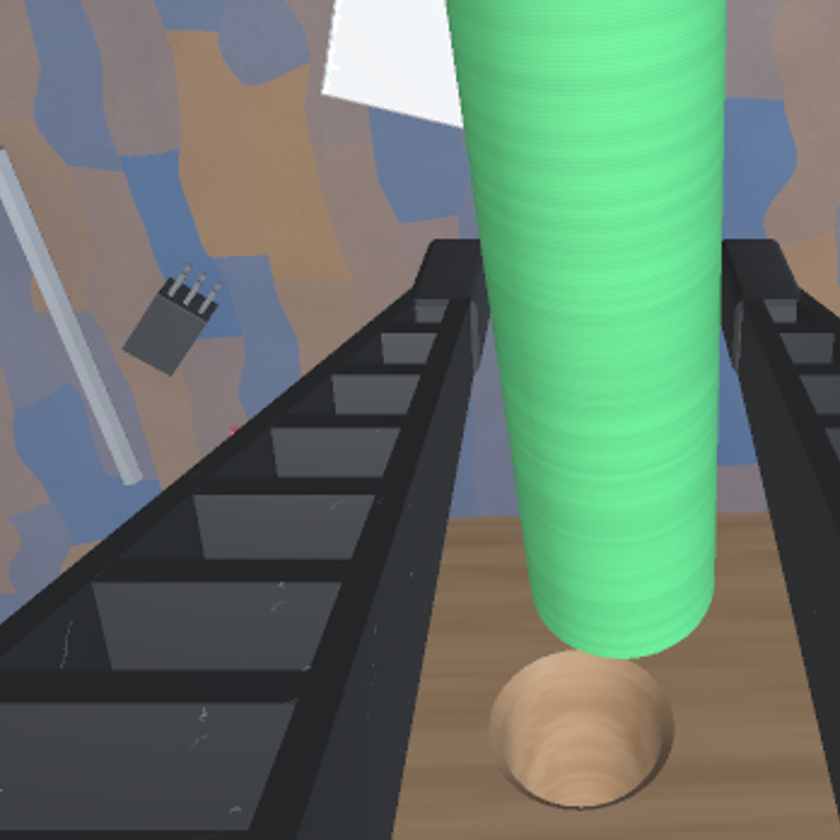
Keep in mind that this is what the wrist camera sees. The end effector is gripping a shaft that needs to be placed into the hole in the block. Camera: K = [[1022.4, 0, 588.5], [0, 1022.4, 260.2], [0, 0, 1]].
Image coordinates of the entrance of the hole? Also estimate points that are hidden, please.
[581, 723]

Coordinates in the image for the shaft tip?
[622, 584]

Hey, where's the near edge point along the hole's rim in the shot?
[581, 798]

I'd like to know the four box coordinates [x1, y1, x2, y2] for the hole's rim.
[500, 658, 662, 798]

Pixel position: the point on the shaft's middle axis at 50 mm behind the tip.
[606, 328]

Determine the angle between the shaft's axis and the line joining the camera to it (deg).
37°

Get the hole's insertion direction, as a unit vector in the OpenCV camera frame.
[0.02, 0.89, 0.46]

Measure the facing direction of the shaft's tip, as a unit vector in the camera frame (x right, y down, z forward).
[0.06, 0.81, 0.58]

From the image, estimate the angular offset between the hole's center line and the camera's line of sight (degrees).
38°

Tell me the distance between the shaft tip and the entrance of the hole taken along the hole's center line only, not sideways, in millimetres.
36 mm

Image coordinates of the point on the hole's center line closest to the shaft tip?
[575, 565]

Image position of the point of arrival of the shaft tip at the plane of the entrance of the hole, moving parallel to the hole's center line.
[623, 744]

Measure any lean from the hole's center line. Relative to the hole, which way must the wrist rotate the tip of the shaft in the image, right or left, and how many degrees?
Left, 2 degrees

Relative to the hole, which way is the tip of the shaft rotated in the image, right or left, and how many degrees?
Right, 2 degrees

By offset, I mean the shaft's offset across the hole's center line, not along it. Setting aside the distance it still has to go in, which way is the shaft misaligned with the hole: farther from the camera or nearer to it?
Nearer

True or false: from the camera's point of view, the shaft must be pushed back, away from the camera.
True

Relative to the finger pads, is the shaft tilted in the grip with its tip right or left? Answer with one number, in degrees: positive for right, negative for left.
3

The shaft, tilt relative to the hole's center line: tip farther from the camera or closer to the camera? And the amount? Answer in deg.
Farther, 8°

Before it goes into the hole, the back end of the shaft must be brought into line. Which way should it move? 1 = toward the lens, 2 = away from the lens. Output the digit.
2
